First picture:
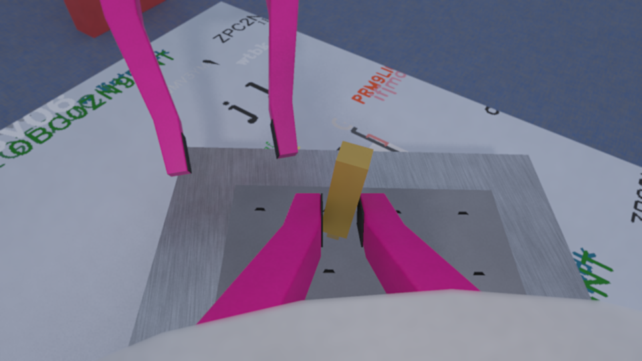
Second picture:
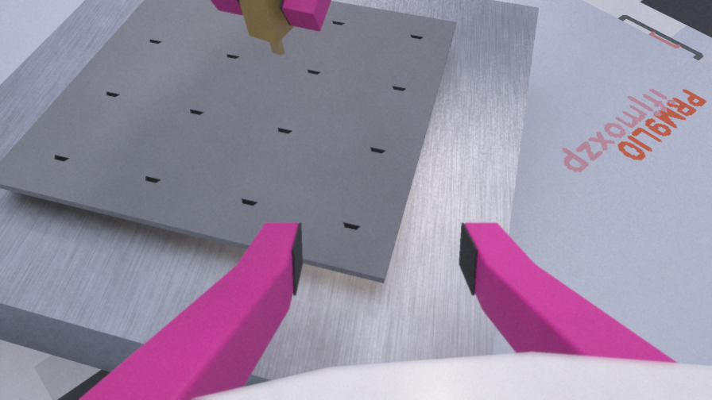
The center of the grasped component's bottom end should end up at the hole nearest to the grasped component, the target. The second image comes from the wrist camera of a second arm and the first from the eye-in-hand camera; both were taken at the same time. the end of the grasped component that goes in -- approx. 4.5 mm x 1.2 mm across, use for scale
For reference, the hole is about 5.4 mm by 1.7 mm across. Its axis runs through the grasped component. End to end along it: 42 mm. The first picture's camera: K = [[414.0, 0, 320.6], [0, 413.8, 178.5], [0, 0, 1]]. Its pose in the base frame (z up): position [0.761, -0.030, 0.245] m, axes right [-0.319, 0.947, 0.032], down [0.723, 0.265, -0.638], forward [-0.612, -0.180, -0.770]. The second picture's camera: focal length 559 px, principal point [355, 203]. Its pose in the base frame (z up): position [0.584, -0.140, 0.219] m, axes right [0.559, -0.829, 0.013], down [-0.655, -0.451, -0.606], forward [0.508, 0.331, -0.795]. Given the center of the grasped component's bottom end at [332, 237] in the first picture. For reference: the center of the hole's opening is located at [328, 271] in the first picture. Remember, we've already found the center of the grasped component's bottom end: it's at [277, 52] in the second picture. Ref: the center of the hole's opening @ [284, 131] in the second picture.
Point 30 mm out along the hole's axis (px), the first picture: [332, 232]
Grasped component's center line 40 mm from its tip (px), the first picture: [353, 160]
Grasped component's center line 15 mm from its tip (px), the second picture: [266, 8]
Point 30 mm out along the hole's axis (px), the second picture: [275, 57]
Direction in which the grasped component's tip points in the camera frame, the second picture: [0.10, 0.59, 0.80]
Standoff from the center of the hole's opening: 30.2 mm
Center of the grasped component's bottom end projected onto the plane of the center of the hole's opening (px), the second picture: [286, 126]
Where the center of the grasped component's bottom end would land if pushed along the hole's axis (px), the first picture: [328, 275]
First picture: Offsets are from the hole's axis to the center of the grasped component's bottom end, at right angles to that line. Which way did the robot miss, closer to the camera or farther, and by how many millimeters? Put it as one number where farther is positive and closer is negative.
-2.0 mm
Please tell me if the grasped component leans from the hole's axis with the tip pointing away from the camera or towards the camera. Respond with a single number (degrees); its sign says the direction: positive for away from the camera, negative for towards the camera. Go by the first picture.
-3.2
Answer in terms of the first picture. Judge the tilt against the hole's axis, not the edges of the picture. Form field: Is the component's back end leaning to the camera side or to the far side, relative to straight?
The back end leans 3.2° to the far side.
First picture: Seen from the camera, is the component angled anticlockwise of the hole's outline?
No
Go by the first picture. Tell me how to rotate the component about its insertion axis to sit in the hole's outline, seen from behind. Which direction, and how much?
Counterclockwise, 15.0 degrees
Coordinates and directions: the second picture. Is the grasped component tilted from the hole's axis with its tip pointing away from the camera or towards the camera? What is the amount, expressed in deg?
0.0 deg
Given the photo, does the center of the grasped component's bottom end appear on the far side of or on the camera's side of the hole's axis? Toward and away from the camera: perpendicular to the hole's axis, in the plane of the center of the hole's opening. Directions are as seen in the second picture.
Far side
